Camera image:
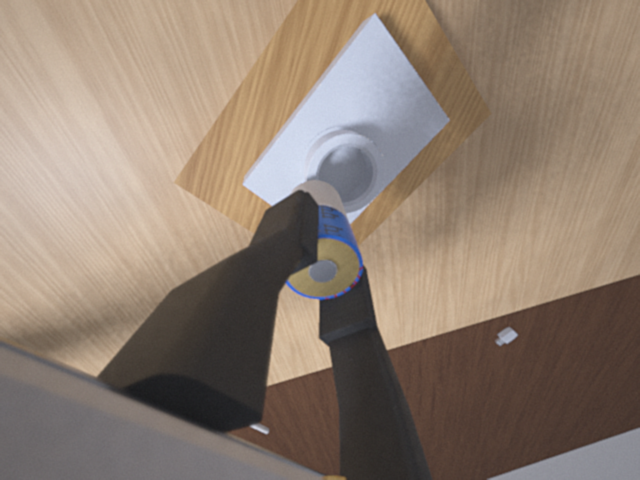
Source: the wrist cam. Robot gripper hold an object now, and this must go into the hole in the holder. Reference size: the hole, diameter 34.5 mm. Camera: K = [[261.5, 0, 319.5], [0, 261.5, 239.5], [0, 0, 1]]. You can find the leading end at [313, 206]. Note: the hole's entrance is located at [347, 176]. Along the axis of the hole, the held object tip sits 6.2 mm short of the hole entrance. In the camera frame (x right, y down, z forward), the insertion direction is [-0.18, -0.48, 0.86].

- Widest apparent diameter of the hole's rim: 59 px
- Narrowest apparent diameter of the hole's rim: 53 px
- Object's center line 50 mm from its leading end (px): [320, 254]
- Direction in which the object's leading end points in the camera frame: [-0.08, -0.52, 0.85]
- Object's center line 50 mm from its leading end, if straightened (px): [332, 249]
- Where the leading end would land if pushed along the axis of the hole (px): [312, 202]

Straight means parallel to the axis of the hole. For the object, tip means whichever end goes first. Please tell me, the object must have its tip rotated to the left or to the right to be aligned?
To the left.

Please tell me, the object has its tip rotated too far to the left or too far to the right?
Too far to the right.

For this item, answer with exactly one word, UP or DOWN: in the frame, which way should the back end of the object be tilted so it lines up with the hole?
UP

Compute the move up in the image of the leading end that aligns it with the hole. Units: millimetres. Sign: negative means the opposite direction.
15.3
